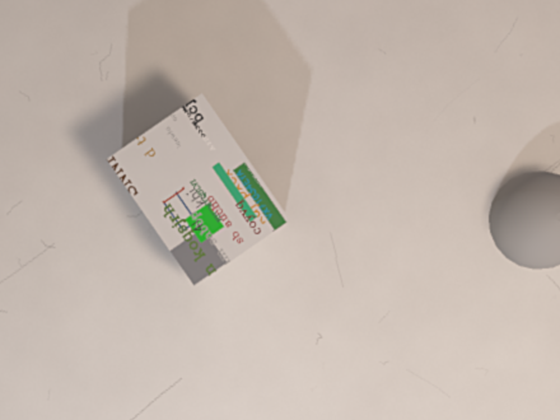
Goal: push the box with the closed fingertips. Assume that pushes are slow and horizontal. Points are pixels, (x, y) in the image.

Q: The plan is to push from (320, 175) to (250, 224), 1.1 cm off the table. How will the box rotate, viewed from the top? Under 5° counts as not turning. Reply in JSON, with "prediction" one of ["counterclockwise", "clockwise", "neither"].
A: {"prediction": "clockwise"}
